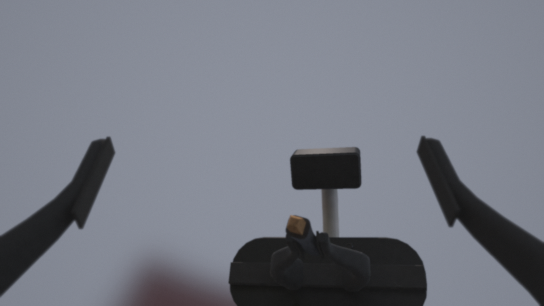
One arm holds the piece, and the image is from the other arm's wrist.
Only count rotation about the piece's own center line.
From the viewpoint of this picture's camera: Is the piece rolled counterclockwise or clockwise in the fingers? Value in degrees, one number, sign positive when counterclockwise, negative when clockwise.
-16
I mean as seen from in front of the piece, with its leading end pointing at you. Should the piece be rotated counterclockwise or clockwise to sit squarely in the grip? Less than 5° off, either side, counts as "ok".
Counterclockwise
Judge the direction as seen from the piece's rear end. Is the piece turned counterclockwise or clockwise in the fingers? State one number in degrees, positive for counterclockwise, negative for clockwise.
16
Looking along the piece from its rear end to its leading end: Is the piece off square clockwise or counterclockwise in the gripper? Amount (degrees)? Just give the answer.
16° counterclockwise
